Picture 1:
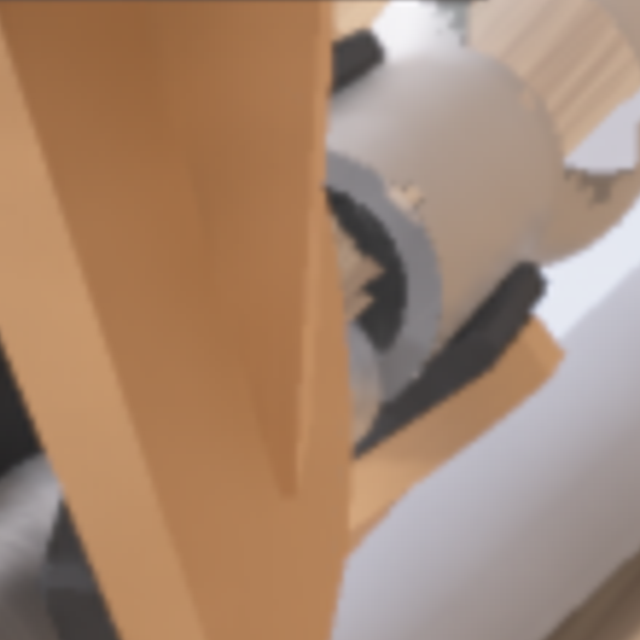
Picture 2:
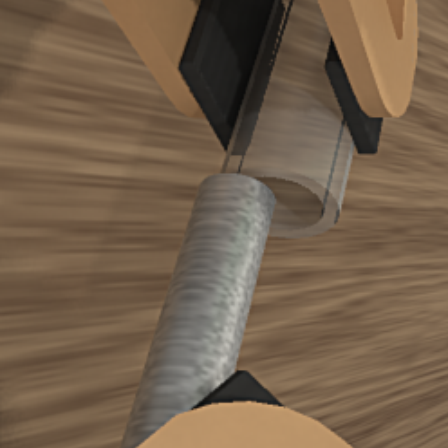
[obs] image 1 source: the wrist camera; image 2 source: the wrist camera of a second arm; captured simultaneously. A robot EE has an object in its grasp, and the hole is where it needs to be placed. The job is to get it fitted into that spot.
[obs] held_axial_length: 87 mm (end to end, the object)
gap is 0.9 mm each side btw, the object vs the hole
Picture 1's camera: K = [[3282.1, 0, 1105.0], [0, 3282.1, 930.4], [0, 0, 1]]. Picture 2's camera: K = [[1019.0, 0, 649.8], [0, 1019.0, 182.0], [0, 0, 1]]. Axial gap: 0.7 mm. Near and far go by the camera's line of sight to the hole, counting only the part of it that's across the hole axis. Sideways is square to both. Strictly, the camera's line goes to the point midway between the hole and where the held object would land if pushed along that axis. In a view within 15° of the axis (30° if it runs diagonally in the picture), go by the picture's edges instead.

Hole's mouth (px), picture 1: (303, 285)
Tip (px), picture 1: (300, 378)
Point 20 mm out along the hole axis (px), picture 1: (184, 385)
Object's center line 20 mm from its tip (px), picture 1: (171, 482)
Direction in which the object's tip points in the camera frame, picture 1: [0.01, -0.35, 0.94]
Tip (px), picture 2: (237, 195)
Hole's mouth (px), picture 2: (277, 204)
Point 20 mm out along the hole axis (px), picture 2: (228, 386)
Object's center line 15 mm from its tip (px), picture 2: (200, 330)
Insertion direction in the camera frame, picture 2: [-0.01, -0.79, 0.61]
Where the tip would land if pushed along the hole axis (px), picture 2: (239, 189)
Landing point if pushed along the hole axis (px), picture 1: (303, 375)
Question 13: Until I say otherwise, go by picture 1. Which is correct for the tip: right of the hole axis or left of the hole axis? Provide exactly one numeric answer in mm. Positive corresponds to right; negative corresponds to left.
-0.4
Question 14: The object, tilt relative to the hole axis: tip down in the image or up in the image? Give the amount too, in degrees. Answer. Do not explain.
1 degree down
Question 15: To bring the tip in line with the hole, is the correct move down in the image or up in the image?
Up
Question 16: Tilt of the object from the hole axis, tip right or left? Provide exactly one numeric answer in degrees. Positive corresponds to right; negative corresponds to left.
1
